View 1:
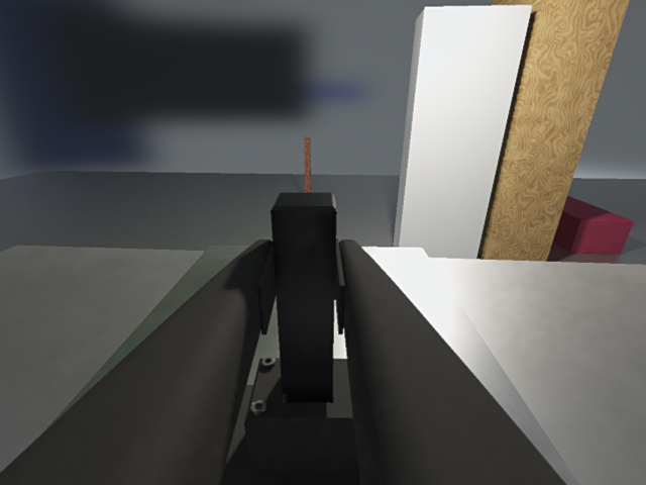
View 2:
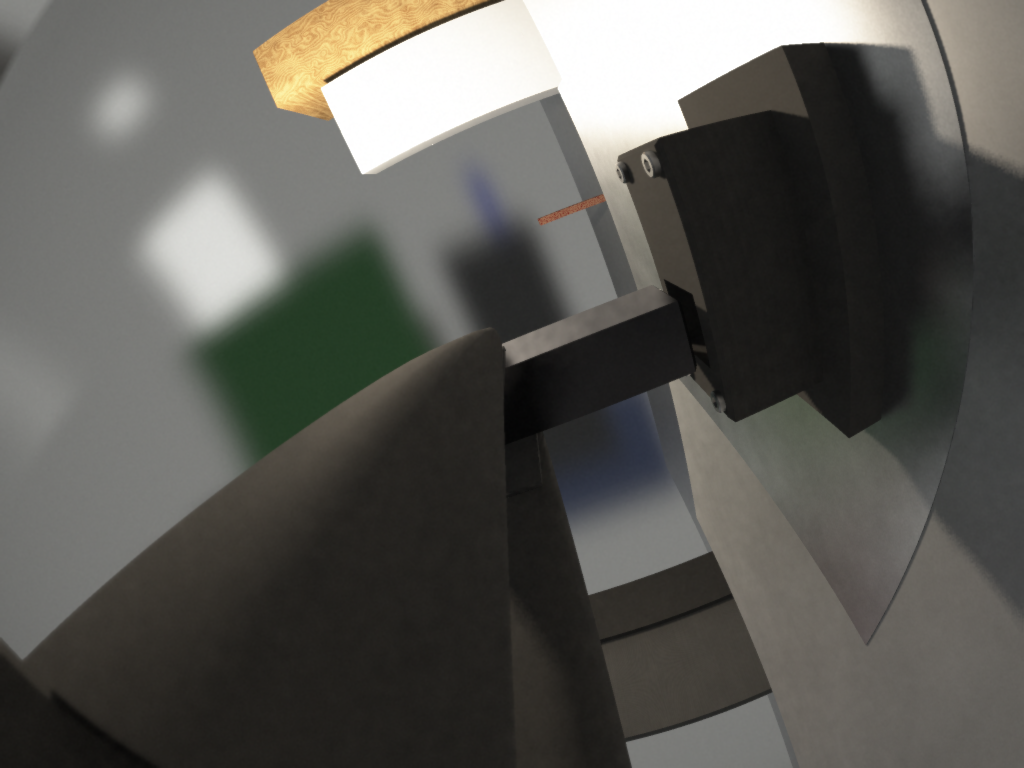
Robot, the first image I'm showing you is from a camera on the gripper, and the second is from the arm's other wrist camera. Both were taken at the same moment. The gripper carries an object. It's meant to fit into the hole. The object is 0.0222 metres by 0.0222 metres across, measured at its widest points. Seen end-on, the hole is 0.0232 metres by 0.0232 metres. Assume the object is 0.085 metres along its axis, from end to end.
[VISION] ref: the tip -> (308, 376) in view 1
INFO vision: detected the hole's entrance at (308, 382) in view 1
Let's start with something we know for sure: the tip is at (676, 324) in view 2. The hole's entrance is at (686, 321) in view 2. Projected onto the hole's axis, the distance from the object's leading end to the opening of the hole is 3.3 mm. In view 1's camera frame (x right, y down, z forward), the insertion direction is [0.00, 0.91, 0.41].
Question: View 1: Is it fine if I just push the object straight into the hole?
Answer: Yes. It's lined up and straight, so guide it straight in.
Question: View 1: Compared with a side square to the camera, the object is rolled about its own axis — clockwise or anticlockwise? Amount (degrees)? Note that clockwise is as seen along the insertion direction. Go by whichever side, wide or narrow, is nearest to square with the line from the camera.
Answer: 3° clockwise
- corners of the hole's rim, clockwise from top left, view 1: (286, 364), (331, 364), (333, 402), (281, 402)
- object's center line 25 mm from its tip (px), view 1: (307, 333)
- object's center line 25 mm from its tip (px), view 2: (601, 354)
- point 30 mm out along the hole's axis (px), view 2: (596, 357)
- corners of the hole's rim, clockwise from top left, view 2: (663, 278), (692, 294), (710, 368), (681, 342)
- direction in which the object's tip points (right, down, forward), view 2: [0.92, -0.36, -0.16]
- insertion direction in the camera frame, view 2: [0.92, -0.36, -0.16]
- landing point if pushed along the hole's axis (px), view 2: (686, 320)
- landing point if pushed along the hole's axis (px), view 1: (308, 381)
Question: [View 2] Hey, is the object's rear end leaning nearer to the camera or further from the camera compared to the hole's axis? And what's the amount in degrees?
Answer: 0°
